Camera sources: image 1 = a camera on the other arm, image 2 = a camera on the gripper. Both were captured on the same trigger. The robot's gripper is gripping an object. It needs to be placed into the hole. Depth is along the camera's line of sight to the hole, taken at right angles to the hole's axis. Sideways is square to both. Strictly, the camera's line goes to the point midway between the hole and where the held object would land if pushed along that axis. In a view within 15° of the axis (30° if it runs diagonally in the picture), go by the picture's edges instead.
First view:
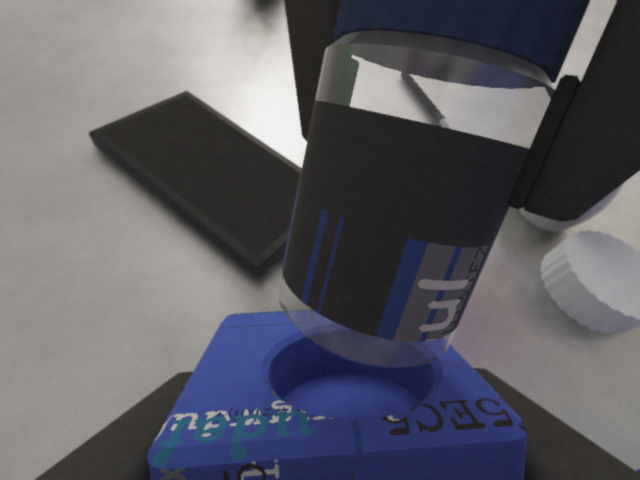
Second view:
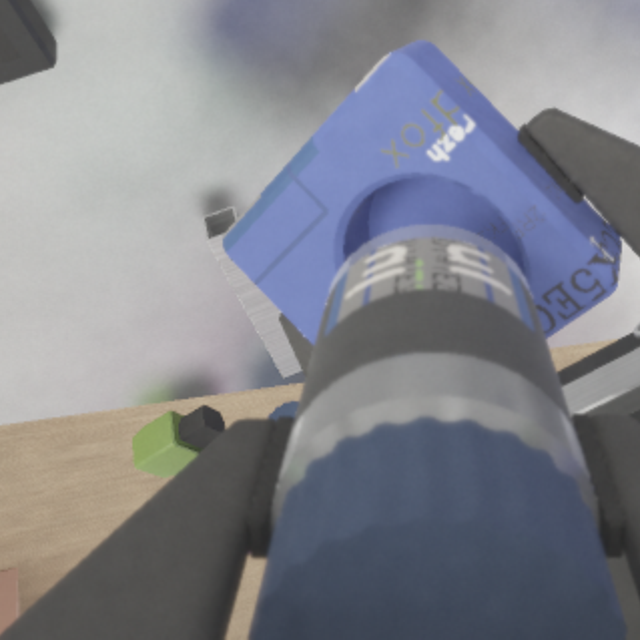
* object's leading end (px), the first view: (360, 312)
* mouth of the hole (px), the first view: (349, 359)
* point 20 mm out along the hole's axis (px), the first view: (347, 272)
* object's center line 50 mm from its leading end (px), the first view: (443, 41)
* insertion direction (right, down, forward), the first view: [0.04, 0.99, 0.17]
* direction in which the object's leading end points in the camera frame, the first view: [-0.21, 0.91, 0.35]
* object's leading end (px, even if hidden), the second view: (429, 314)
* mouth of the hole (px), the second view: (427, 270)
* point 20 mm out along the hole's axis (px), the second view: (390, 327)
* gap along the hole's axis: 12.5 mm
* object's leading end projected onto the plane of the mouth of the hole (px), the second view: (449, 280)
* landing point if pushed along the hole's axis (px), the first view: (361, 368)
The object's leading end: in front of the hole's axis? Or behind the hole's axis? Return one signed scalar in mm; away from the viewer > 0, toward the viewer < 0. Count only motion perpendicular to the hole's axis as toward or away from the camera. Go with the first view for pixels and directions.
-3.6
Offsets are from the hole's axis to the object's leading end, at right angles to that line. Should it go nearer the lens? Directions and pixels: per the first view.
No
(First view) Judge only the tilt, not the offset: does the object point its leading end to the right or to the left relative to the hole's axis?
left
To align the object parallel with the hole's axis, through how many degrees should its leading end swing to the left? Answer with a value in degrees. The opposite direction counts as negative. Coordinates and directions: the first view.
-15
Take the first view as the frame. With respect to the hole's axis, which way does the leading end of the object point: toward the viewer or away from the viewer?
away
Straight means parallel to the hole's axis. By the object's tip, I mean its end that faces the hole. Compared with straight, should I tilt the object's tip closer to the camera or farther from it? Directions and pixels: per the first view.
Closer to the camera.
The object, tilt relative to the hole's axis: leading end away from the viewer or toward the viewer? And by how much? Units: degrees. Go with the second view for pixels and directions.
away, 10°
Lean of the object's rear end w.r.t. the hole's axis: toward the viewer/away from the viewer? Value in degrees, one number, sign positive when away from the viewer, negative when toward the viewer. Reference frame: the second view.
-10
